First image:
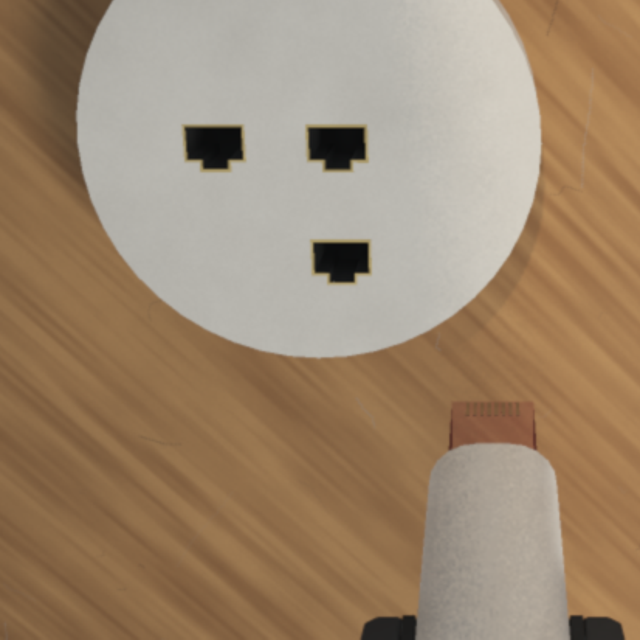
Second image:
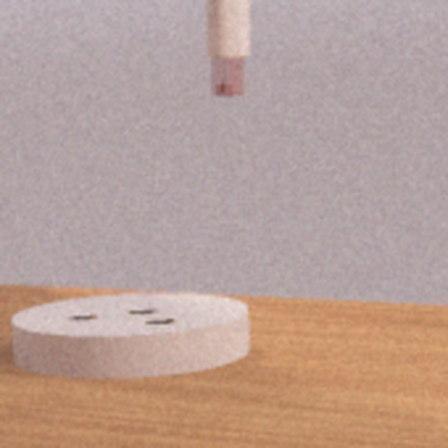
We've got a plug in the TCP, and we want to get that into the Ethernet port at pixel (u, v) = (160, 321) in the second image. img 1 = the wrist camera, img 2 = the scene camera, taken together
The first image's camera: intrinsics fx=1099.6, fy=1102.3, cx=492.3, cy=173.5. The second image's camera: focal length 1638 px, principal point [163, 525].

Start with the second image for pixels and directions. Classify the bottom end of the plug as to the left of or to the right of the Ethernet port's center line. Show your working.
Tip at [227, 94], Ethernet port at [160, 321]
Gap along the axis ≈ 87.9 mm
Pushed straight in, it lands at [234, 311]
Its miss has a component of 74.7 px to the right
Scale that way ≈ 2.42 px/mm
Offset = 74.7 / 2.42 = 30.9 mm
Answer: Right
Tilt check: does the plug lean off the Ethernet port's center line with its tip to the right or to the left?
Left
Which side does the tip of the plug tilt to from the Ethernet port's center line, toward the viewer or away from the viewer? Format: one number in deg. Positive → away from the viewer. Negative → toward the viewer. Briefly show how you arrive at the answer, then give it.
If it were straight, the plug would be seen about 87° from end-on
It's seen about 82° from end-on
Its back end leans 87 - 82 = 5° toward the viewer, so its tip points away from the viewer
Answer: +5
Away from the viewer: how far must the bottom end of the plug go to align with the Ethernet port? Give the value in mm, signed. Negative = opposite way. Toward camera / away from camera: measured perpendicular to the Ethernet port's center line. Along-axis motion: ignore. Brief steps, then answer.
The second image: tip at [227, 94], Ethernet port at [160, 321]
The first image: tip at [492, 420], Ethernet port at [341, 257]
Let g be the gap along the axis, d the offset away from the second image's camera, and s the offset to the right in the second image
s ≈ 30.9 mm
In the second image it looks 89.3 mm out along the axis: 0.98 g + 0.18 d = 89.3
In the first image it looks 13.3 mm out along the axis: 0.36 g - 0.93 d - 0.11 s = 13.3
Solving: g = 88.2 mm, d = 16.2 mm
Answer: -16.2
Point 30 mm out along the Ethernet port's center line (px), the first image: [319, 309]
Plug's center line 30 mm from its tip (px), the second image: [227, 16]
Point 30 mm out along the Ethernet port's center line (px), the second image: [156, 248]
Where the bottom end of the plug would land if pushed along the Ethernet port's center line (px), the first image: [496, 228]
